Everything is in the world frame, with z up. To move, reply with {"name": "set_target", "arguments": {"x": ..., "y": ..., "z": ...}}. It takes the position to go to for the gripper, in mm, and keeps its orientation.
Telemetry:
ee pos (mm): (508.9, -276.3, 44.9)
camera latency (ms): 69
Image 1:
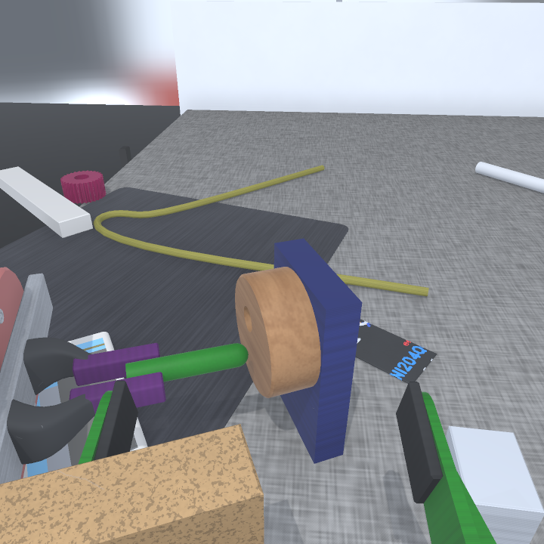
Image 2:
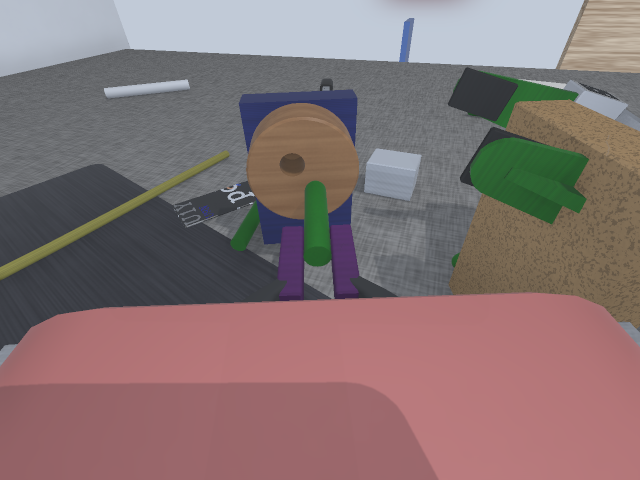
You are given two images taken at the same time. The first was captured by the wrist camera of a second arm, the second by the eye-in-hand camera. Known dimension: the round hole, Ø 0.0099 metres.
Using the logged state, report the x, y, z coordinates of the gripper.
(508.9, -276.3, 44.9)
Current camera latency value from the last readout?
69 ms
